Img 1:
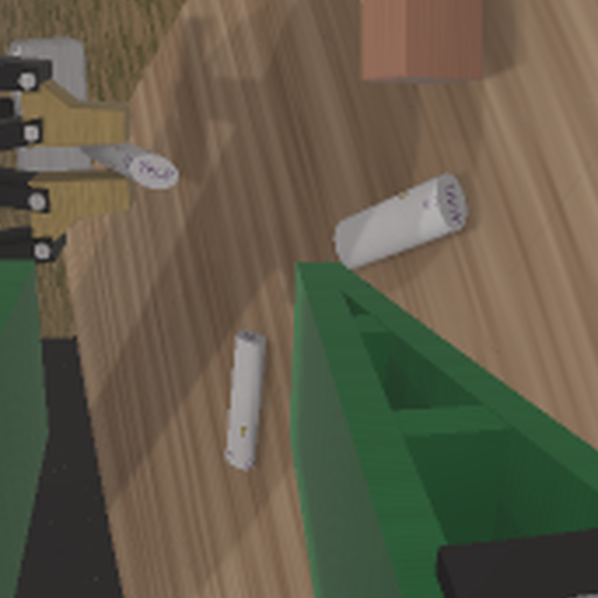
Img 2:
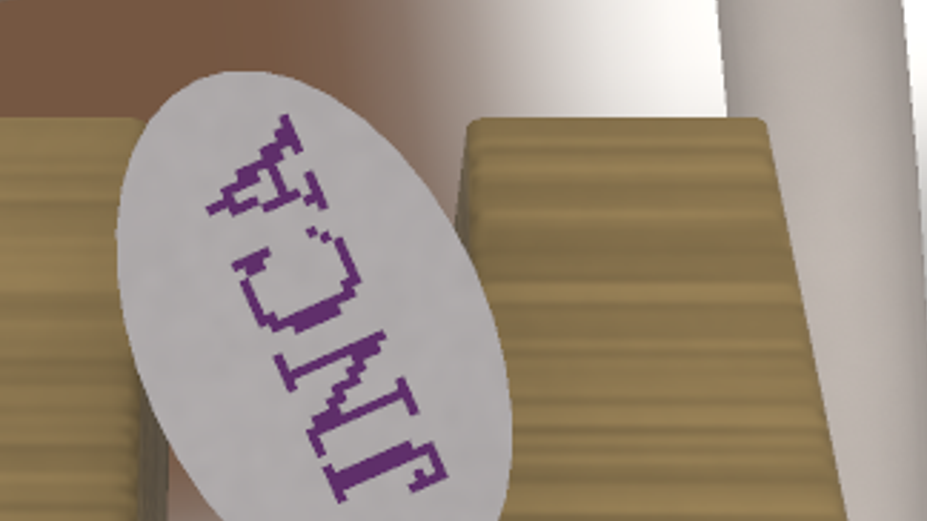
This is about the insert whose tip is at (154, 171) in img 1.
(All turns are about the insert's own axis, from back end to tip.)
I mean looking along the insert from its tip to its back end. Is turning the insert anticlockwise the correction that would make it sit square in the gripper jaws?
yes
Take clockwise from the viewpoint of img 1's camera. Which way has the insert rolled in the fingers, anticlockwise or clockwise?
clockwise
